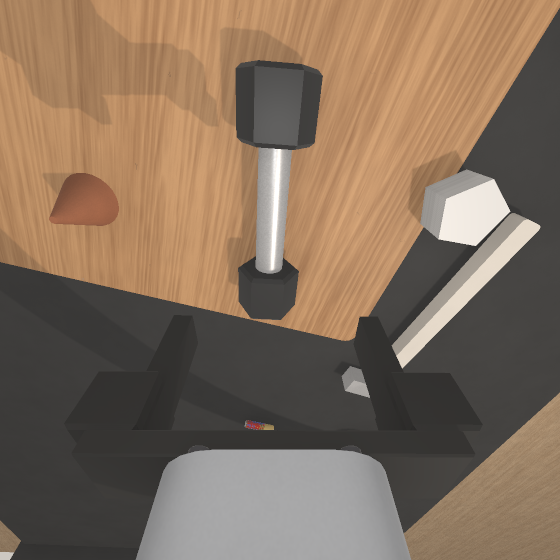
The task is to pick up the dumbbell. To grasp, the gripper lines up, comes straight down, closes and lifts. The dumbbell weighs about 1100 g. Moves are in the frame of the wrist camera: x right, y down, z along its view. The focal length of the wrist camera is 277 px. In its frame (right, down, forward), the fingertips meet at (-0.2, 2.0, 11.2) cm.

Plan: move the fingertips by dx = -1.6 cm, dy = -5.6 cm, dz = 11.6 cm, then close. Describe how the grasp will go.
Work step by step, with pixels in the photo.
Open fingertips: (219, 235) and (298, 236)
Their height above the table: 3.0 cm
Way in: clear.
The fingers overlap it by 0.6 cm from their tips.
They meet a corner or a slope.
That's too steep for friction to hold.
Answer: It slips out of the fingers as they lift.
